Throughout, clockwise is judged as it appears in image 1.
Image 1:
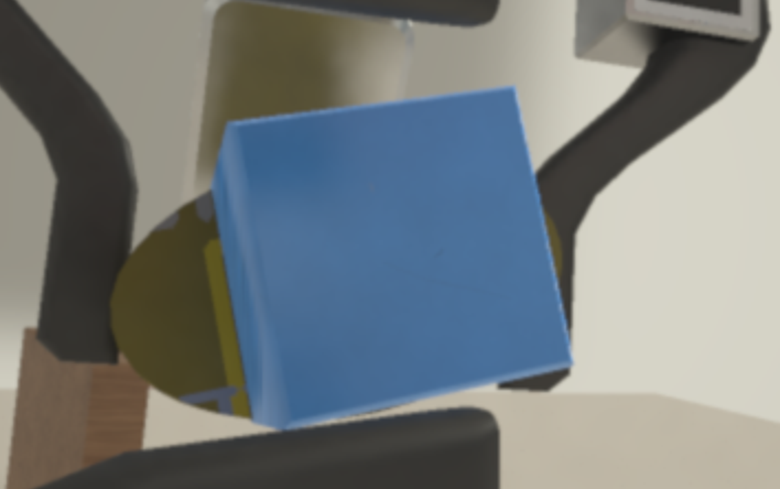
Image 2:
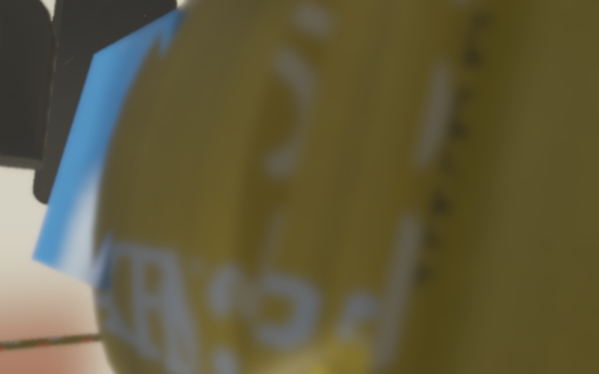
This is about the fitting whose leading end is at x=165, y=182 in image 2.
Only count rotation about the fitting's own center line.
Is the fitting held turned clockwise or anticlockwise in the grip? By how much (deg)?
anticlockwise, 15°
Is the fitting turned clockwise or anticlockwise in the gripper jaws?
anticlockwise
